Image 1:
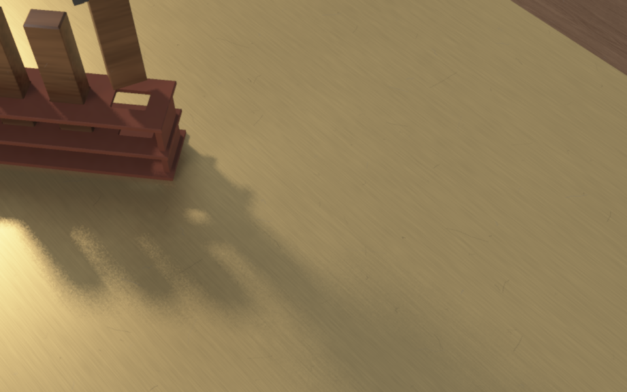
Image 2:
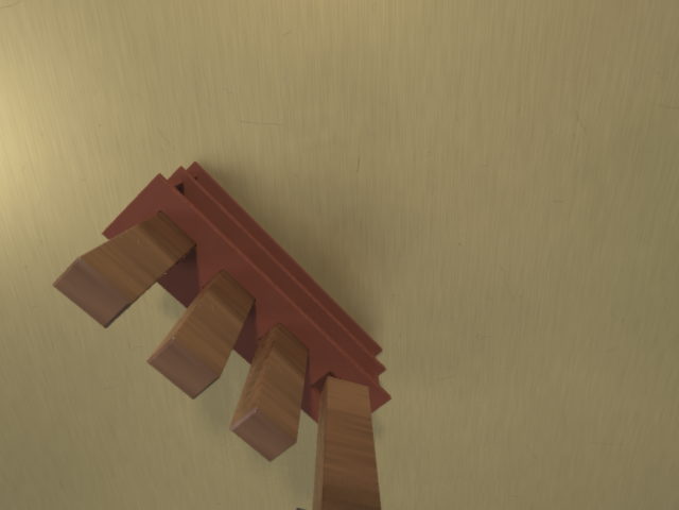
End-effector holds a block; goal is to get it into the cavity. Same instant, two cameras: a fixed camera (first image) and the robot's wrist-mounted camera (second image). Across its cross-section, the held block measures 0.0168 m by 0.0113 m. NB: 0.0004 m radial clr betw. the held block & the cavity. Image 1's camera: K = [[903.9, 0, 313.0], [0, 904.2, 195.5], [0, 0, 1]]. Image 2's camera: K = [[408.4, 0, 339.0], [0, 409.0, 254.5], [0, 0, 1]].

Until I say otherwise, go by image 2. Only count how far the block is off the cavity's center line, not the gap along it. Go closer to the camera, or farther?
Farther.
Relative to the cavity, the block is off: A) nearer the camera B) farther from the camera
A
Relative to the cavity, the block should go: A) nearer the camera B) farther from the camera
B
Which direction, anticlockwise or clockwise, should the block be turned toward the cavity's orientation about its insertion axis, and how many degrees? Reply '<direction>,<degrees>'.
clockwise,30.5
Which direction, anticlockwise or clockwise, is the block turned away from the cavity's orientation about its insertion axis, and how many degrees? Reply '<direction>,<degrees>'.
anticlockwise,30.5
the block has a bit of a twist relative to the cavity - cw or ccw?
ccw
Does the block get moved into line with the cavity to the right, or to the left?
left
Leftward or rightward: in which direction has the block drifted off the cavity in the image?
Rightward
